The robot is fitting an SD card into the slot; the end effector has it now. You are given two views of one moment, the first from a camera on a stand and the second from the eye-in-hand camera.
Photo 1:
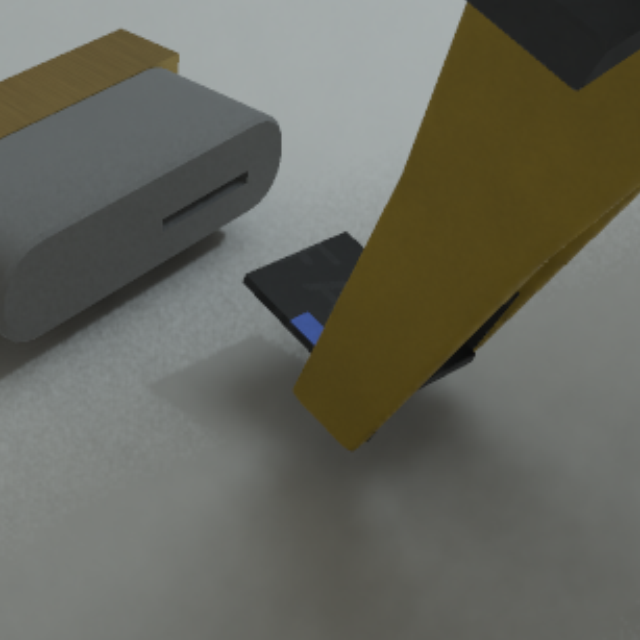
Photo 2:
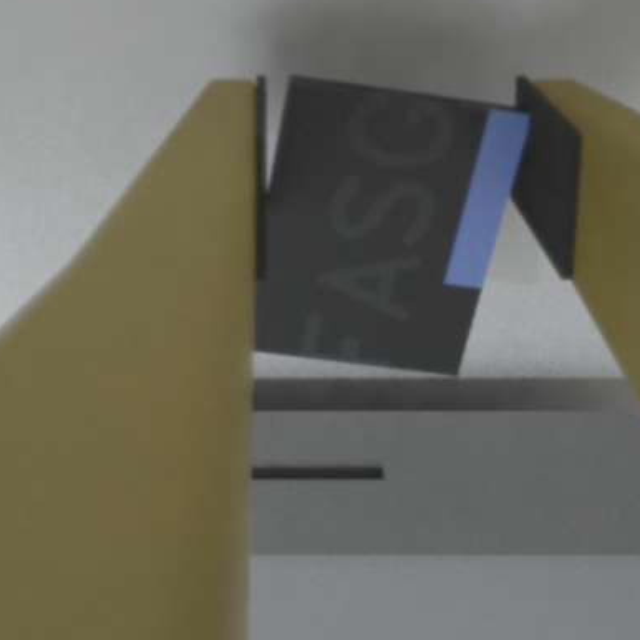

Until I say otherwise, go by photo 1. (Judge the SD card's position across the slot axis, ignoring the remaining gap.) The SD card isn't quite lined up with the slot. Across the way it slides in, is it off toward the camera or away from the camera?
toward
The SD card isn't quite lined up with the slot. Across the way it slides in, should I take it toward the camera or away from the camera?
away
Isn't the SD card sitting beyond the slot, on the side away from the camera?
No
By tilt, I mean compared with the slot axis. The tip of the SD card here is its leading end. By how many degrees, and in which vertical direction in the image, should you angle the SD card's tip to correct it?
16° down
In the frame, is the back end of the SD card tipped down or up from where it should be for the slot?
down
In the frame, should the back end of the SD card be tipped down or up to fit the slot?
up
